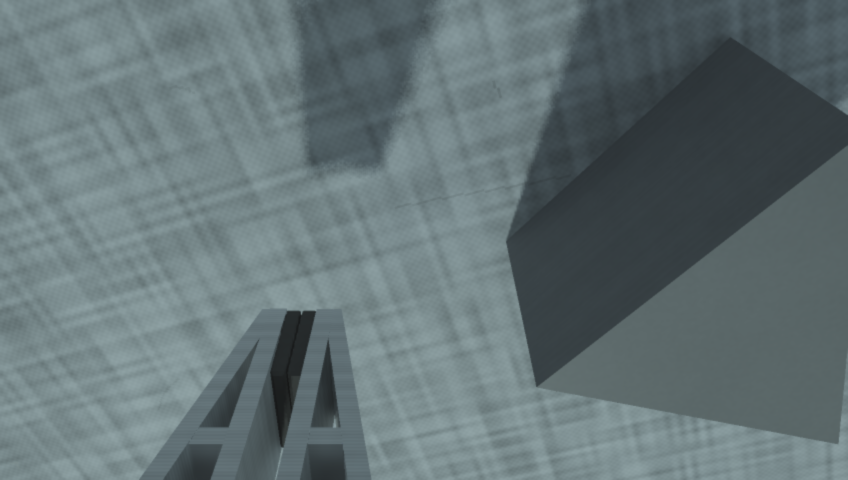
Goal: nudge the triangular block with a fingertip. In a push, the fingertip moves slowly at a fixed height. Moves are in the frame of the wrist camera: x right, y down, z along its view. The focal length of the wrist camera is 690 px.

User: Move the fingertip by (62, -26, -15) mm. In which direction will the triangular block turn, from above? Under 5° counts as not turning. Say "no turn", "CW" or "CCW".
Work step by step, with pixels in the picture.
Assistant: The push goes from (305, 346) to (751, 169).
In the picture, it goes mostly right.
The center of mass is at (690, 256). Projected to the push's height, it's at (696, 266).
The push's line passes above the center of mass.
Pushing right, above the center of mass, turns it clockwise.
Answer: CW
